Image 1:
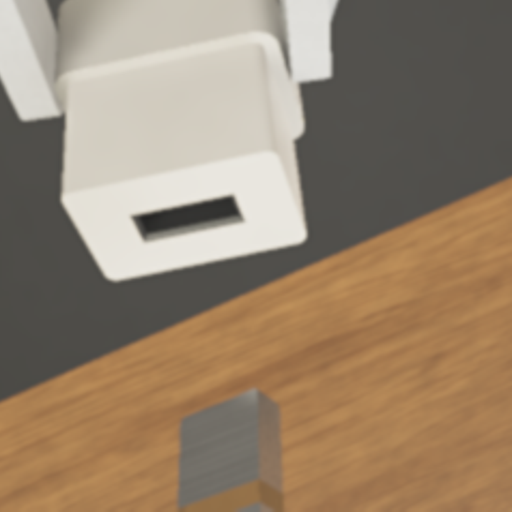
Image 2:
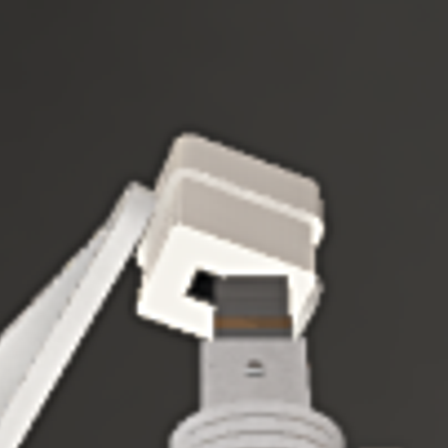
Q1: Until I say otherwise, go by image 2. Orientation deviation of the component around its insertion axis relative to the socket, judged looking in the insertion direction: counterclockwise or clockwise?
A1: counterclockwise

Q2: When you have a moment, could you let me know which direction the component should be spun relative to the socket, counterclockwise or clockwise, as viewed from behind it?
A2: Clockwise

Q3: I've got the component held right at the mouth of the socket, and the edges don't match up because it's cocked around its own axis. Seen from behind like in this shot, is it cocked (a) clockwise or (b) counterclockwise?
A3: b

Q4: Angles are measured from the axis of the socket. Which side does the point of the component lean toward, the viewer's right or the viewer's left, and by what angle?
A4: The viewer's left, 2°

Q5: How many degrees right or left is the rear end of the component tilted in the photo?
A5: 2° right.

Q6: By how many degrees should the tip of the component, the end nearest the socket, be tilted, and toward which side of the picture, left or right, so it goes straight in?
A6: 2° to the right

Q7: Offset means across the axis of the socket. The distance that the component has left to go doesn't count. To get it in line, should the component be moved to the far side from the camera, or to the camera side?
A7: To the far side from the camera, 10.8 mm.

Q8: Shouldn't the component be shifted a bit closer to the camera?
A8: No

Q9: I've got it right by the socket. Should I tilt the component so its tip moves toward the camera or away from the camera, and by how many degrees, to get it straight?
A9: Tip away from the camera, 4°

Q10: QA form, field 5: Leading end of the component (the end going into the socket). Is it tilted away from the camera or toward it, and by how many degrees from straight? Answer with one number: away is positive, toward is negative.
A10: -4°

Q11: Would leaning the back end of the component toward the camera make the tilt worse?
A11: No

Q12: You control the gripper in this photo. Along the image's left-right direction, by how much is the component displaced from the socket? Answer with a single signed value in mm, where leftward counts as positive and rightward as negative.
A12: -3.4 mm
